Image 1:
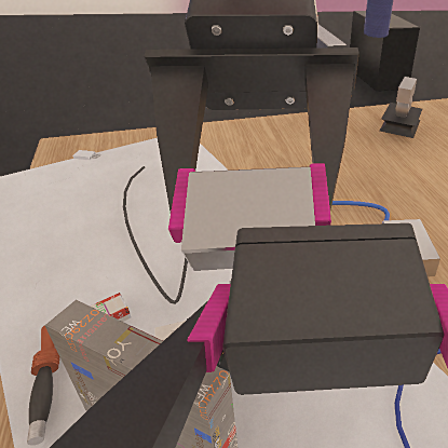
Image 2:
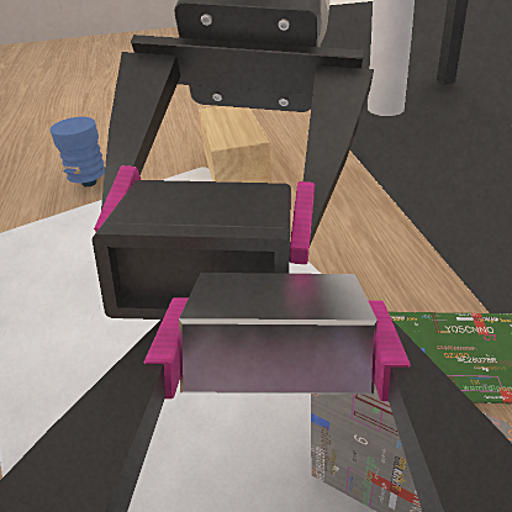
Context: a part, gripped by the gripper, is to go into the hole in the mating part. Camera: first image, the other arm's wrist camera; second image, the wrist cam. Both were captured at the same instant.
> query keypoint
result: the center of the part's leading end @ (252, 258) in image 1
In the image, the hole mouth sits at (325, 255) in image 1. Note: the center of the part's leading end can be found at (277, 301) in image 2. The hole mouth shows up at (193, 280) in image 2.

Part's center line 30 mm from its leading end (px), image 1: (252, 187)
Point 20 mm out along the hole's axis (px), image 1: (322, 214)
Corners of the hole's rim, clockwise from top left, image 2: (107, 246), (274, 251), (274, 312), (117, 307)
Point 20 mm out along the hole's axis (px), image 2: (178, 325)
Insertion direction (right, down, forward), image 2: [0.03, -0.41, 0.91]
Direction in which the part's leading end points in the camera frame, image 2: [-0.01, -0.14, 0.99]
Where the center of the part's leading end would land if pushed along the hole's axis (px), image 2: (278, 295)
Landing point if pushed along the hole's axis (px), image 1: (251, 265)
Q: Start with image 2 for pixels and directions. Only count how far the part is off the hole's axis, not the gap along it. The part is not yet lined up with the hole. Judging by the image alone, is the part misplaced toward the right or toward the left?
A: Toward the right
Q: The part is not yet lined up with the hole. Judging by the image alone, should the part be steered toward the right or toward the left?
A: Toward the left
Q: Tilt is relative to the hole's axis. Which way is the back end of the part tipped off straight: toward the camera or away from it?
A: The back end is tipped toward the camera.
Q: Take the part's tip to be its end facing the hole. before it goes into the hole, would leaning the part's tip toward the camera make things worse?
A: no
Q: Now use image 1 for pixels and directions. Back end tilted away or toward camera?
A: toward
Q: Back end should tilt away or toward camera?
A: away
